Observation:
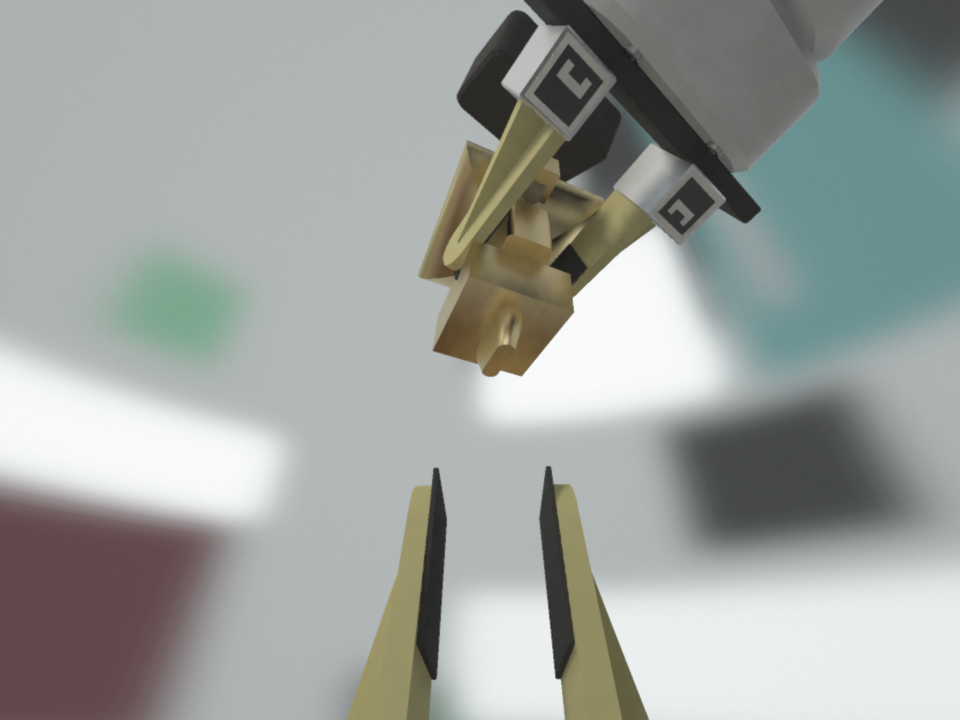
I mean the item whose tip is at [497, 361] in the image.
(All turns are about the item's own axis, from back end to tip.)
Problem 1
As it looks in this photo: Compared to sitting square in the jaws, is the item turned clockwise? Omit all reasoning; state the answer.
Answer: No

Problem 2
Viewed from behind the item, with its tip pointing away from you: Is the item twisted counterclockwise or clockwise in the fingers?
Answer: Clockwise
